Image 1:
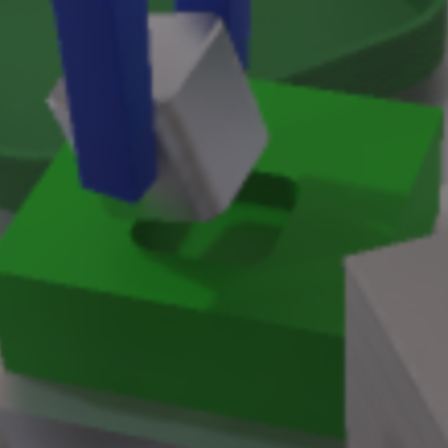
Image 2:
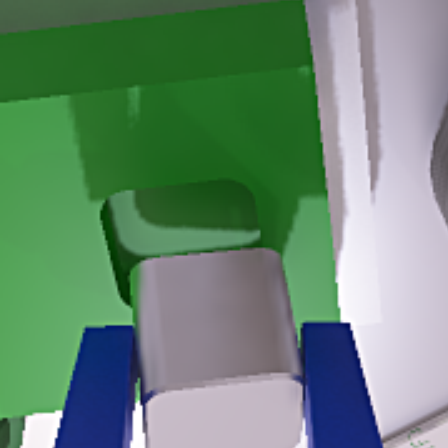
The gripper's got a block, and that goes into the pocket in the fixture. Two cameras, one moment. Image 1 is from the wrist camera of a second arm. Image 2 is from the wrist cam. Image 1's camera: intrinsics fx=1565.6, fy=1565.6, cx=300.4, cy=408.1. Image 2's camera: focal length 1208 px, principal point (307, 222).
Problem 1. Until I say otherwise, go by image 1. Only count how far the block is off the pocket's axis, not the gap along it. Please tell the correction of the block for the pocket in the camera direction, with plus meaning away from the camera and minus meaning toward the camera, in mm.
+2 mm
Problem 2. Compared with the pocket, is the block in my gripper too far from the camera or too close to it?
It's too close to the camera.
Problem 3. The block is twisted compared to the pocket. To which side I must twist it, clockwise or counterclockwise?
Counterclockwise
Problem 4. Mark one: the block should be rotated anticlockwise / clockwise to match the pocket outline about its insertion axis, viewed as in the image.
anticlockwise
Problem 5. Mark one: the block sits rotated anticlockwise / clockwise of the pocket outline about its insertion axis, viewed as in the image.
clockwise
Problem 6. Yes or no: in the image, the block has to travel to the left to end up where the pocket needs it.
No
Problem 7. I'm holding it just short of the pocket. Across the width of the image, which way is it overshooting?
To the left.
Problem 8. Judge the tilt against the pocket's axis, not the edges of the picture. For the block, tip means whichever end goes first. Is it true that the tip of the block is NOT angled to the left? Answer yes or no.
yes
